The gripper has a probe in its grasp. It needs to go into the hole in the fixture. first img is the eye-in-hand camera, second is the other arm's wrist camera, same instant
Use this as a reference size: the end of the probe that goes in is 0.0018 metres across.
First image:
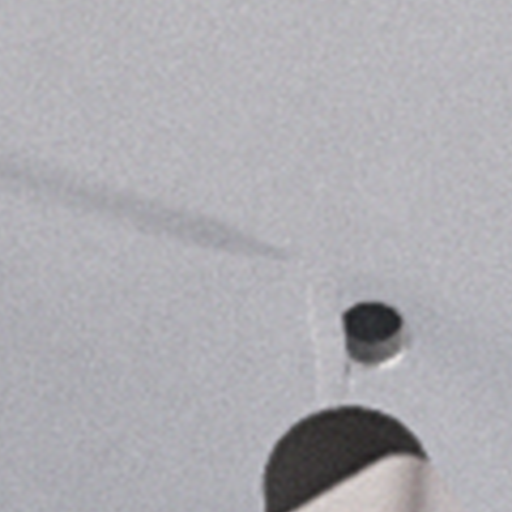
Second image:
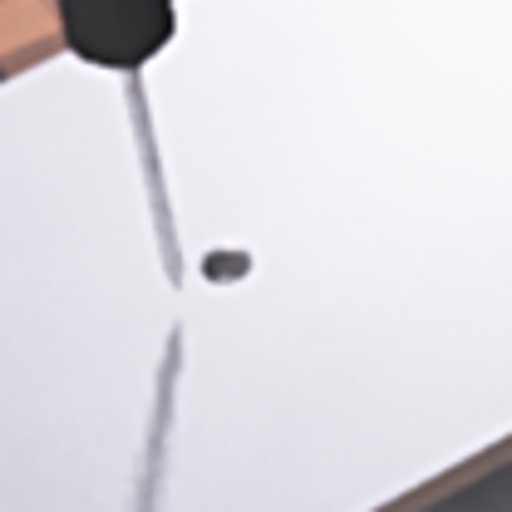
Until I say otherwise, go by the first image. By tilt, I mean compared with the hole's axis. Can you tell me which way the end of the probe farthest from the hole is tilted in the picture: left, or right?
Right

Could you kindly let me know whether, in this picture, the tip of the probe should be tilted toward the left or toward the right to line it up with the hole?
The tip should be tilted toward the right.

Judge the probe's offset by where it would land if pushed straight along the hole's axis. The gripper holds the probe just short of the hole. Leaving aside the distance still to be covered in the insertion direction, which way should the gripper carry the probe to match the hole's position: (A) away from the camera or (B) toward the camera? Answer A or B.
A

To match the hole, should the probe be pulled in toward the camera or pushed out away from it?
Pushed out

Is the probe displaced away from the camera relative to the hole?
No

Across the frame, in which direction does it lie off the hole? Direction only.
left
